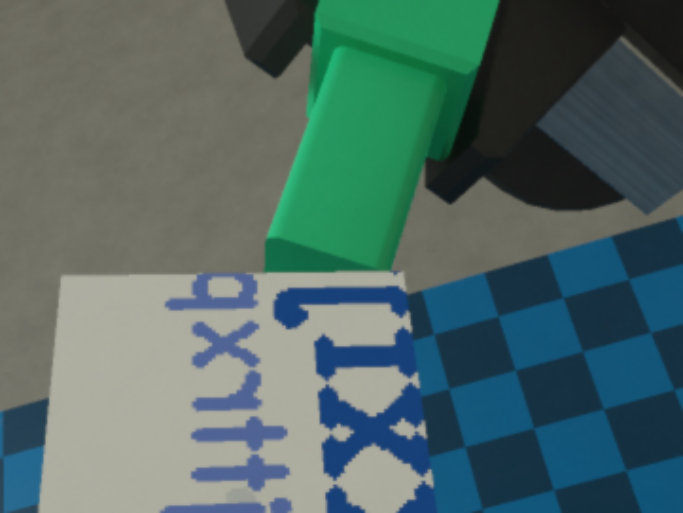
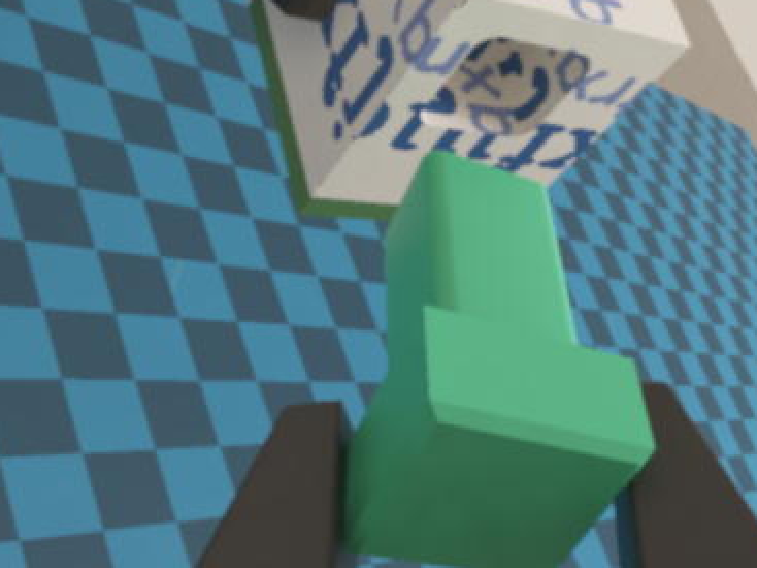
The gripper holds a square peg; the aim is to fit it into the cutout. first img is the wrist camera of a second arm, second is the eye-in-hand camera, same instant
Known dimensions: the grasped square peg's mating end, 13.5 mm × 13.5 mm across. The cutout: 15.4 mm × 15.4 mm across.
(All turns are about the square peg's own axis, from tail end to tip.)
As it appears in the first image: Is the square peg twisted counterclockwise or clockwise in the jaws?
Counterclockwise
